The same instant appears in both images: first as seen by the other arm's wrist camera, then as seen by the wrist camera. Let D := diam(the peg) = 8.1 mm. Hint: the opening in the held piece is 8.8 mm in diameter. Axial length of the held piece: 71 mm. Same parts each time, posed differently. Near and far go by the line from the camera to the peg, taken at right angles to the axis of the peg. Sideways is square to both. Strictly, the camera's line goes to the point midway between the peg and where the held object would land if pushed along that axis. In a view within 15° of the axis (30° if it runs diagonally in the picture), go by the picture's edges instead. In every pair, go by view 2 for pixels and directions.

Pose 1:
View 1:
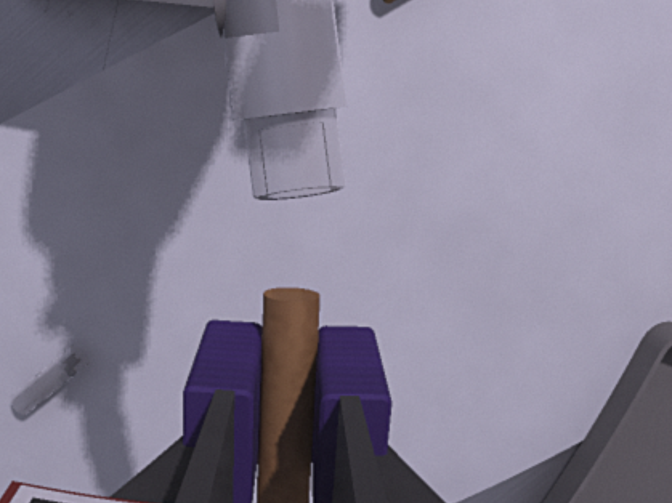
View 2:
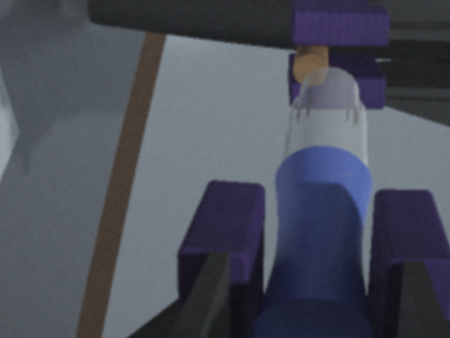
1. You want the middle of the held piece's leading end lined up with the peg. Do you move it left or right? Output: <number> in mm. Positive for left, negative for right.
4.6
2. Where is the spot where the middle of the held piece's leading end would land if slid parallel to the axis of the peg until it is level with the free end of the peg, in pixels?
[330, 69]

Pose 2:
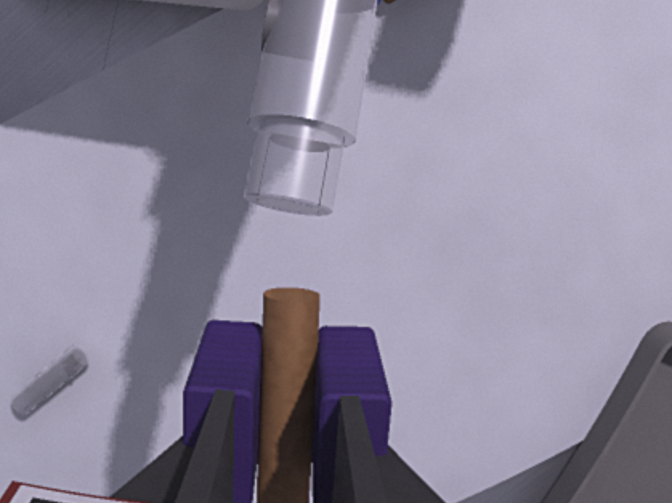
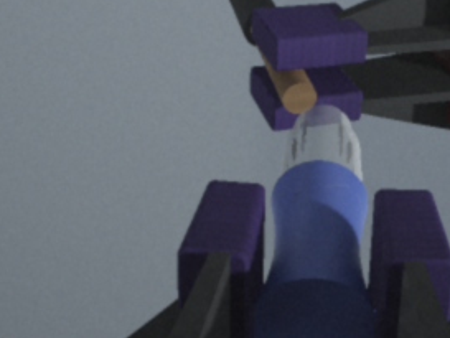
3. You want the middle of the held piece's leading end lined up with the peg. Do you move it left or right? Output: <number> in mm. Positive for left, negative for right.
1.3
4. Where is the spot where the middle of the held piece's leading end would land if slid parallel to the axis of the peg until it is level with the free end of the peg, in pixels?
[307, 102]
